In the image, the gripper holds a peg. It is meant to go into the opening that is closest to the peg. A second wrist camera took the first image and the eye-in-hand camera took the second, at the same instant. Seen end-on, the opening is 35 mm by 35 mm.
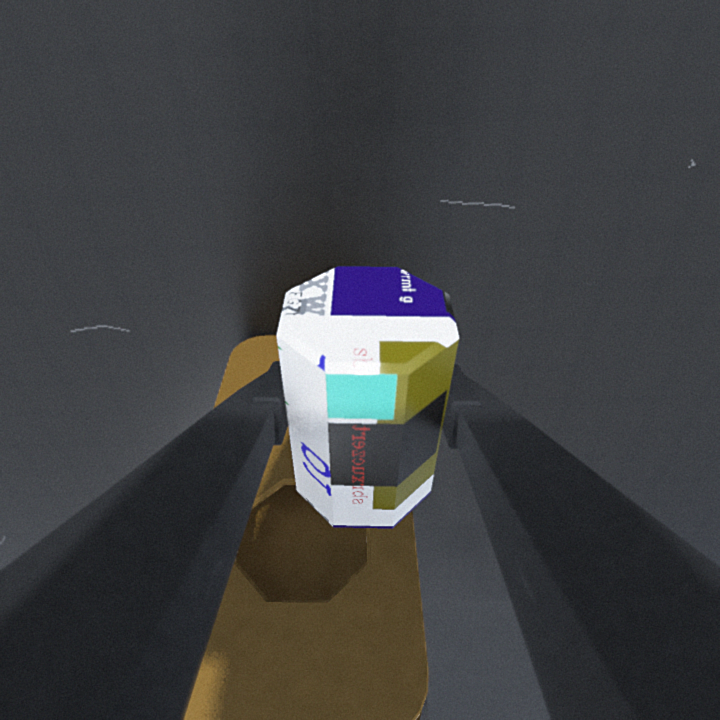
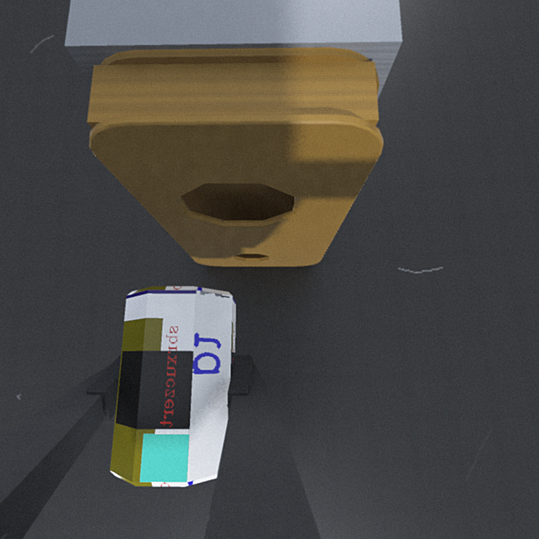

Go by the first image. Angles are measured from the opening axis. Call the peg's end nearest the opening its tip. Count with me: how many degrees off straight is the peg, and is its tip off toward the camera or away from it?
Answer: 2 degrees, away from the camera.
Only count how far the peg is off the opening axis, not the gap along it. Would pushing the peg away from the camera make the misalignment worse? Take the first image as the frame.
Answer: No
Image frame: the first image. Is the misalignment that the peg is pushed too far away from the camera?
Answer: No
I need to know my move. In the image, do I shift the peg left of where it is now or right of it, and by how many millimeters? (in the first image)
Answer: Left of it, 16.0 mm
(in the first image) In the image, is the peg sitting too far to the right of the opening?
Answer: Yes
